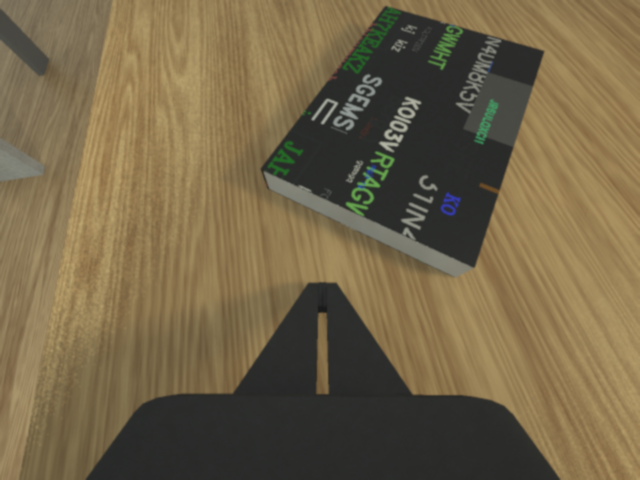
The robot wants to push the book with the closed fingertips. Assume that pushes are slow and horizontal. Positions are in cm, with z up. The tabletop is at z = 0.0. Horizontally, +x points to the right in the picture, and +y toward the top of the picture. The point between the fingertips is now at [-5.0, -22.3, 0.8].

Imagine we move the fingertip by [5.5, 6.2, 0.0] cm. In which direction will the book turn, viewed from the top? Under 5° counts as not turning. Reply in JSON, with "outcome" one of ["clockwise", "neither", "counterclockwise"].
{"outcome": "counterclockwise"}

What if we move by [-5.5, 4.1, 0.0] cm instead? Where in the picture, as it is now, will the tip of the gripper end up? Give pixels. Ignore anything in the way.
[235, 220]

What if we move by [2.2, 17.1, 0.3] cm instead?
[348, 77]
